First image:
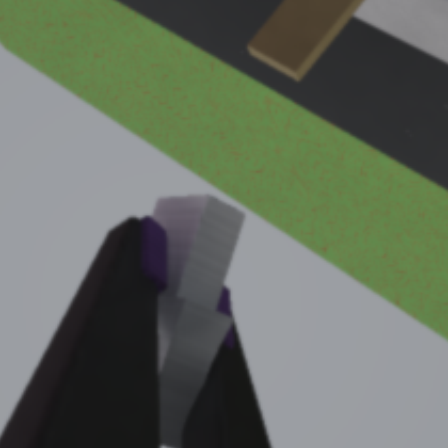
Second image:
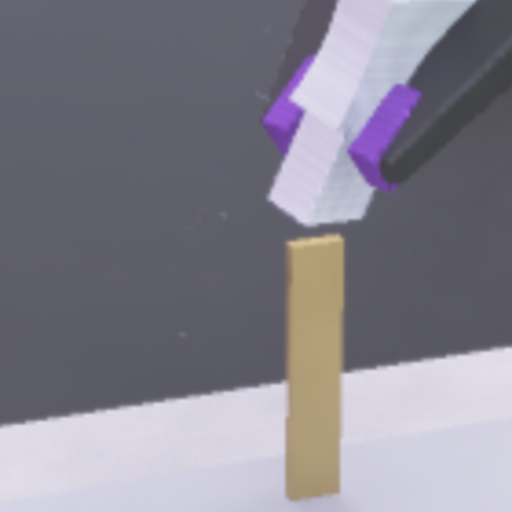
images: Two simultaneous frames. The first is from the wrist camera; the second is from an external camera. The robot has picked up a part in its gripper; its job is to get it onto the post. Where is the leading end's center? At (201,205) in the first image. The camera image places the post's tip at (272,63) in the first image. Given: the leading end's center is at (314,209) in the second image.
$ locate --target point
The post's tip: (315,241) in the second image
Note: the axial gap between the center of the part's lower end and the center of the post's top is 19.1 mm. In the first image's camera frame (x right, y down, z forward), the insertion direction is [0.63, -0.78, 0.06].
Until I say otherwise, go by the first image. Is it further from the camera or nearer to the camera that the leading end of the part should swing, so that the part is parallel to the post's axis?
Nearer
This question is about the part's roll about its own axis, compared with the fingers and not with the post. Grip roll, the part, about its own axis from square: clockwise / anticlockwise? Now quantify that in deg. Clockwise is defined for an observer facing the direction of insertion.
3° anticlockwise
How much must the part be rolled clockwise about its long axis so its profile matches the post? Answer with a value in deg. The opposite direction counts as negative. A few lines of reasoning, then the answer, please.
Across its leading end, its midline runs from (181,195) to (219,214)
Matched to the post, that would run from (192,196) to (209,213)
So it's rolled about 31° anticlockwise
So: 31
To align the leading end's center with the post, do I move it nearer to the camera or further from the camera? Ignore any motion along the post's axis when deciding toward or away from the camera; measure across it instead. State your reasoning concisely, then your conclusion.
The first image: leading end at (201,205), post at (272,63)
The second image: leading end at (314,209), post at (315,241)
Let g be the gap along the axis, d the offset away from the first image's camera, and s the offset to the right in the first image
s ≈ 5.5 mm
In the first image it looks 26.7 mm out along the axis: 0.95 g + 0.3 d - 0.01 s = 26.7
In the second image it looks 5.3 mm out along the axis: 0.91 g - 0.41 d - 0.08 s = 5.3
Solving: g = 19.2 mm, d = 28.5 mm
So: Nearer
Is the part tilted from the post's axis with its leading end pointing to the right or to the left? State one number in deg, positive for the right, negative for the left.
-20
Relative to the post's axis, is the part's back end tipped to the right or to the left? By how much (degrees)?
20° right
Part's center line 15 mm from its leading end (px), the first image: (175,284)
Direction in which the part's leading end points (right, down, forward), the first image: [0.31, -0.94, 0.15]
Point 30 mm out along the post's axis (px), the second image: (317,82)
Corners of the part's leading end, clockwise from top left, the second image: (266,199), (324,192), (362,219), (305,226)
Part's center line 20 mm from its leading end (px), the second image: (360,104)
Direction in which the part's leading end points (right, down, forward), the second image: [-0.41, 0.86, 0.31]
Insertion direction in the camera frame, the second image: [-0.06, 0.91, 0.42]
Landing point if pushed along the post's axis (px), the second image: (313,312)
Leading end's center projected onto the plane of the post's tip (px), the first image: (267,122)
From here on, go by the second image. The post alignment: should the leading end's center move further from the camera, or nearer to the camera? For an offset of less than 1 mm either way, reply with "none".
Further
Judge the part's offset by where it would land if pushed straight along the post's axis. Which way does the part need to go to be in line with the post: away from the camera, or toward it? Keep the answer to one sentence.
It needs to go away from the camera.
